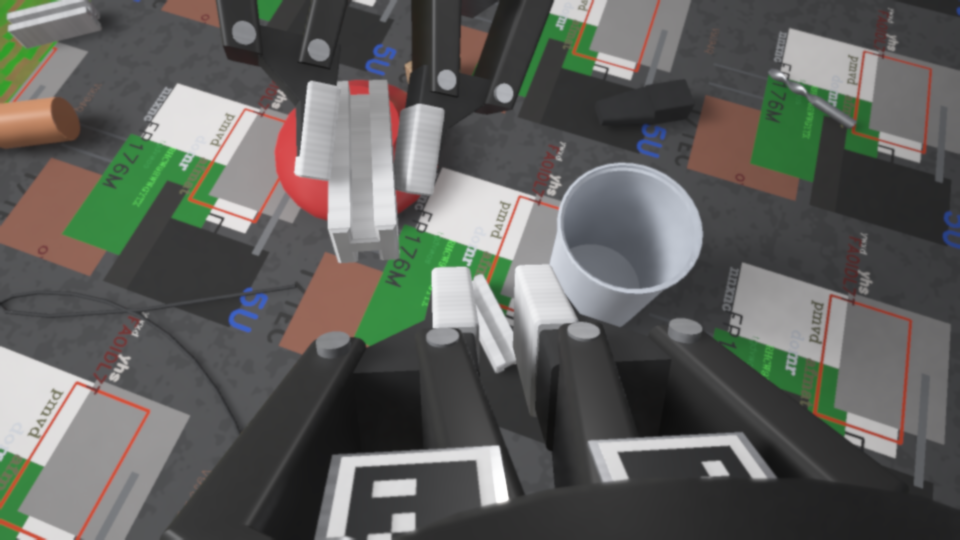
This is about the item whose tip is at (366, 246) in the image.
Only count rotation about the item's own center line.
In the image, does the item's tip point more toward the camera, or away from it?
Toward
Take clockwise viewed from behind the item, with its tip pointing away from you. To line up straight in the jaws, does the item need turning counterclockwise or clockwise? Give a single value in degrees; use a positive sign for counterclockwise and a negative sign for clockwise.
18
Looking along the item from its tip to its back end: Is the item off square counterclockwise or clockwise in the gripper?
Counterclockwise
